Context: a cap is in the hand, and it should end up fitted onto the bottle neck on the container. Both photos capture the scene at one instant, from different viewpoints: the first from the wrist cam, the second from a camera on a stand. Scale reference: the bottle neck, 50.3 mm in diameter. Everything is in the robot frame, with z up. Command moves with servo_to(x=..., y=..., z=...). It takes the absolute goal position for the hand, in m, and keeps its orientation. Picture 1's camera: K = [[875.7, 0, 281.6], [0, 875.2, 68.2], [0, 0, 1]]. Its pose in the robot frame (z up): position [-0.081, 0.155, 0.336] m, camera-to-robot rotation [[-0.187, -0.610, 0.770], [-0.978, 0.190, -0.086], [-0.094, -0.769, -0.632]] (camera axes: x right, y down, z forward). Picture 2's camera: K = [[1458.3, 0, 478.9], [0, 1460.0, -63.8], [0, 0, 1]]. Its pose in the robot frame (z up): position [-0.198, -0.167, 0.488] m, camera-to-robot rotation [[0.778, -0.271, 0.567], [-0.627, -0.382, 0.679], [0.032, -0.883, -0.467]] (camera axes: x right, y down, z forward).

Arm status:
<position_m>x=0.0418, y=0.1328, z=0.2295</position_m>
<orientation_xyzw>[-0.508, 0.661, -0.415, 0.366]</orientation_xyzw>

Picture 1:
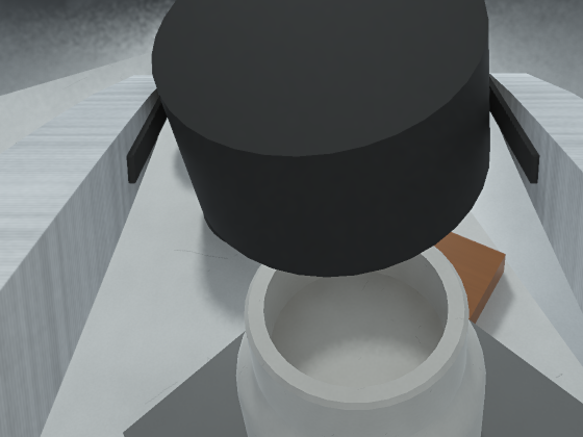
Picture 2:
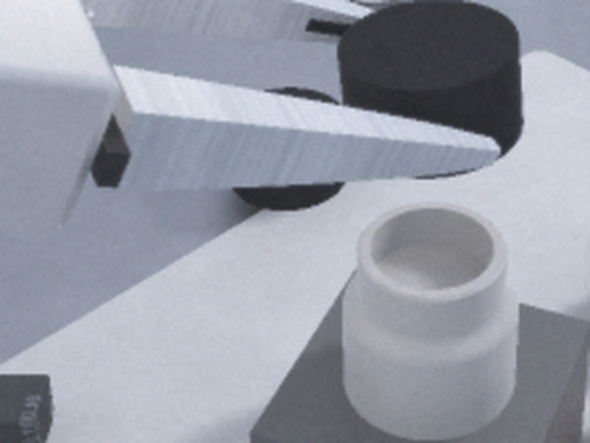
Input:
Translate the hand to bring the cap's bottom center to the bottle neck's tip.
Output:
servo_to(x=0.0409, y=0.1319, z=0.1821)
